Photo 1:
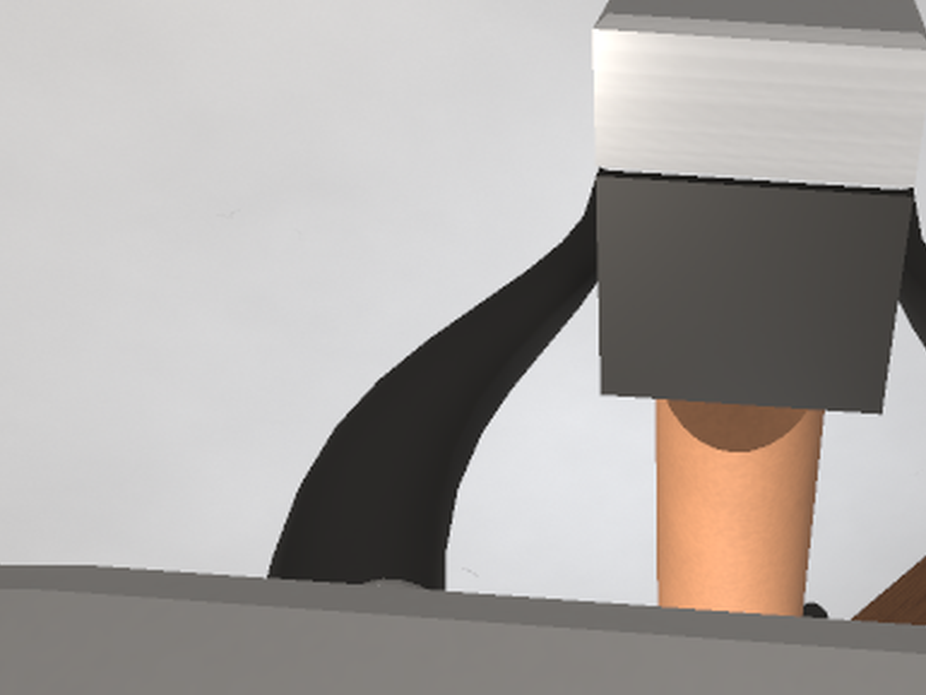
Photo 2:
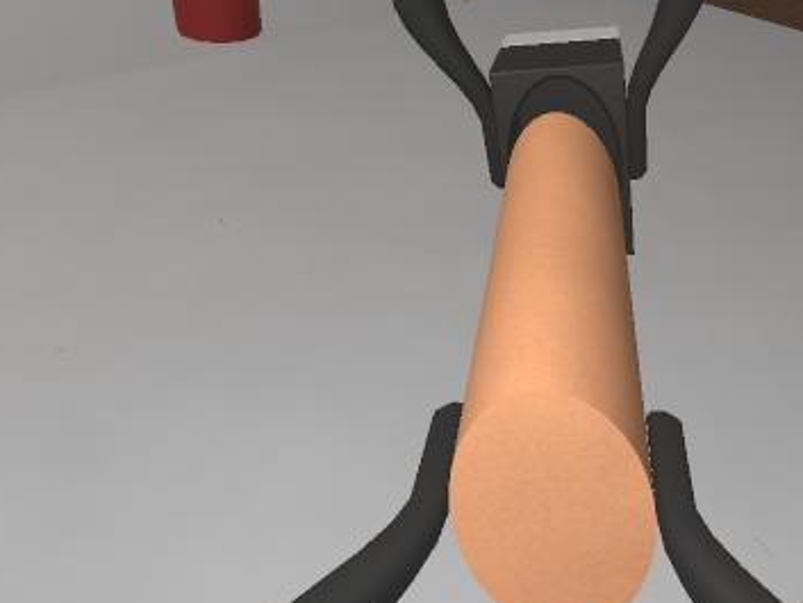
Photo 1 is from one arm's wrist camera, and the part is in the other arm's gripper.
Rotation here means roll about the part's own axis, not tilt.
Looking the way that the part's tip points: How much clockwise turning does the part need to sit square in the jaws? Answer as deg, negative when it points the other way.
9
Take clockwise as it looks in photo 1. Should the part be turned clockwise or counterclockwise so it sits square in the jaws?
counterclockwise
